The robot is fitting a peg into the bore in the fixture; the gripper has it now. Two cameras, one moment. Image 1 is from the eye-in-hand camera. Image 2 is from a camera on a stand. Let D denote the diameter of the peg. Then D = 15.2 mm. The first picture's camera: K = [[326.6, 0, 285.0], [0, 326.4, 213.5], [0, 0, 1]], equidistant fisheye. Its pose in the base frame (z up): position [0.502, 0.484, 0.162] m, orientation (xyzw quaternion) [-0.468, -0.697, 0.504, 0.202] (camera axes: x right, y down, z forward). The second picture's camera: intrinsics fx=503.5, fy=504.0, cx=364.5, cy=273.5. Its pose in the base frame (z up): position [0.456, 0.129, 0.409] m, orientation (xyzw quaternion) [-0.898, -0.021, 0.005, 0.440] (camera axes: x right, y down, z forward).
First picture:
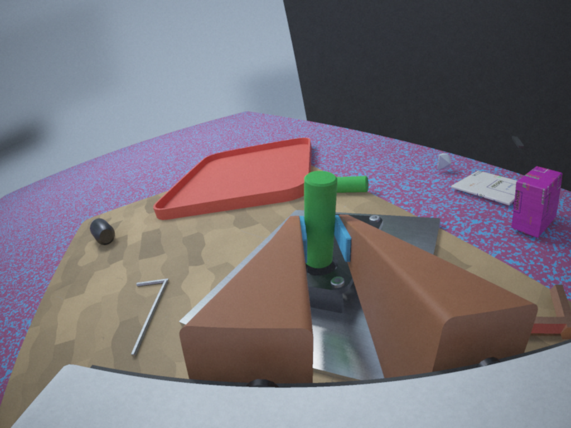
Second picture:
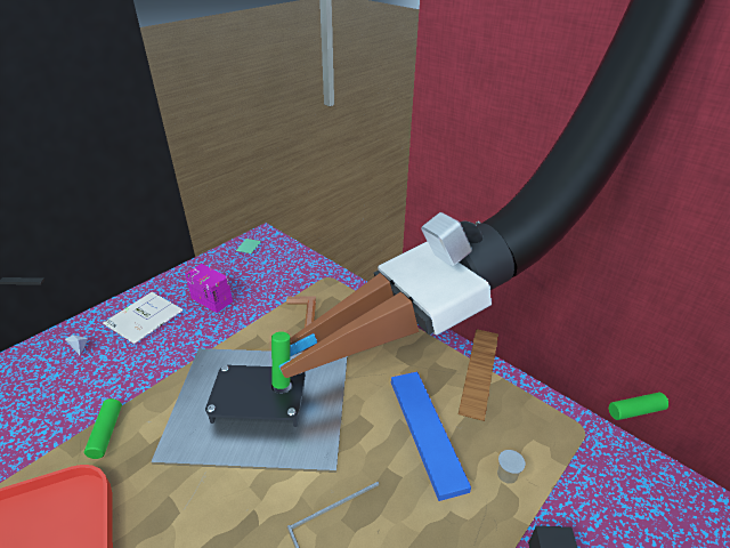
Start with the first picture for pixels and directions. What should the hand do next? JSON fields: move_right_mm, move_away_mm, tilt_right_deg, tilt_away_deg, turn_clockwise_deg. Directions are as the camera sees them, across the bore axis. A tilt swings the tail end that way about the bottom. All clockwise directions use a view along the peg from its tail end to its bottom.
{"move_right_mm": 0.9, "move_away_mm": -1.1, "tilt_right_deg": -9, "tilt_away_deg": 8, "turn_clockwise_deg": 0}
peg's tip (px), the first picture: (318, 259)
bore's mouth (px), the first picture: (320, 265)
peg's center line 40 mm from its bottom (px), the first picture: (320, 194)
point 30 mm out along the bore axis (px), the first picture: (312, 215)
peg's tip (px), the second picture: (281, 384)
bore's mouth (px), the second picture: (282, 385)
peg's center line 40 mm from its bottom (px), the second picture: (280, 345)
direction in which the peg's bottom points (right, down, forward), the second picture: [-0.07, 0.90, 0.44]
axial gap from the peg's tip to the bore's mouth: 2.9 mm
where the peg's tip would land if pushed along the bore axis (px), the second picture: (281, 386)
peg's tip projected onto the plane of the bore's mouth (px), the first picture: (318, 264)
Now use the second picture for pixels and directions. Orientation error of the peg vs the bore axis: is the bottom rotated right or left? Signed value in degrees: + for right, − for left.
-6
